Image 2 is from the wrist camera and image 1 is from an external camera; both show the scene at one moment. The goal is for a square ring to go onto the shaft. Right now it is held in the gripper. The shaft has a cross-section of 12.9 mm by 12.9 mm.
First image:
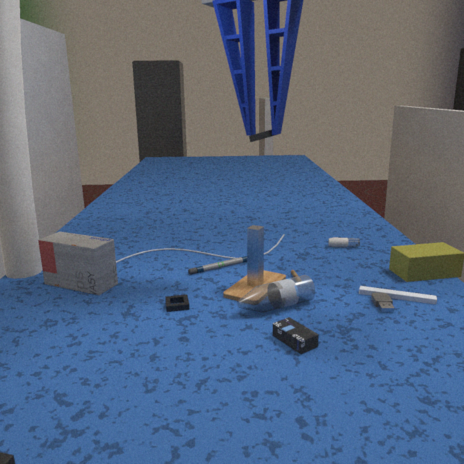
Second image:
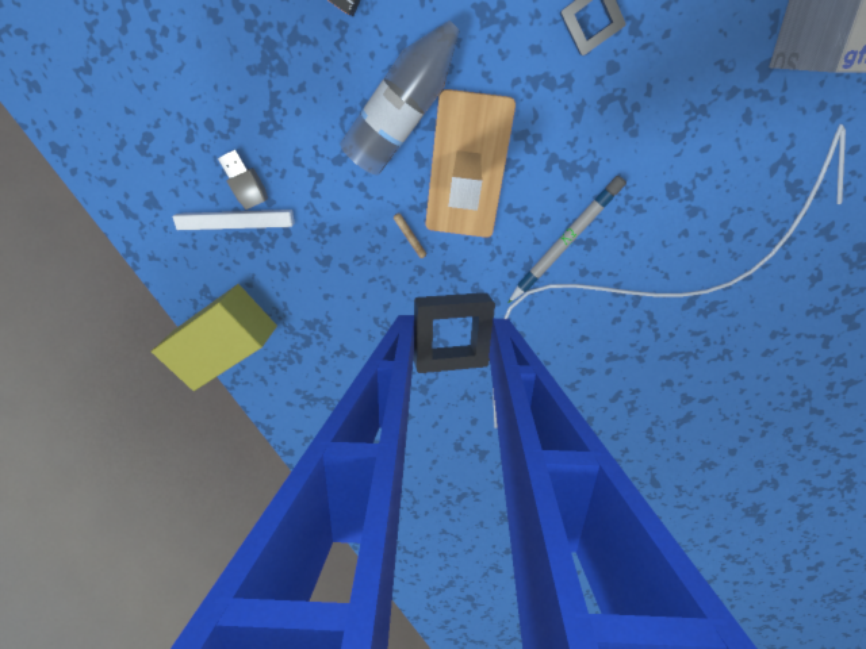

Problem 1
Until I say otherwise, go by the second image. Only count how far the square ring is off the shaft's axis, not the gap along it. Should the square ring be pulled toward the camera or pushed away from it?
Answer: pulled
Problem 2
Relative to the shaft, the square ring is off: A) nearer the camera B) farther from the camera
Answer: B
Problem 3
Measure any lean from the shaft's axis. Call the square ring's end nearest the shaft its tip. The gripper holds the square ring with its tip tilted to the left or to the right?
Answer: The tip is tilted to the left.
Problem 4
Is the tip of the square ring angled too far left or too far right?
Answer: Too far left
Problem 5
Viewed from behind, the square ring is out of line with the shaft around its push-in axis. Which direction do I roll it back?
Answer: Clockwise
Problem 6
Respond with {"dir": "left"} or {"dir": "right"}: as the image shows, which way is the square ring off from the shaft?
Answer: {"dir": "left"}
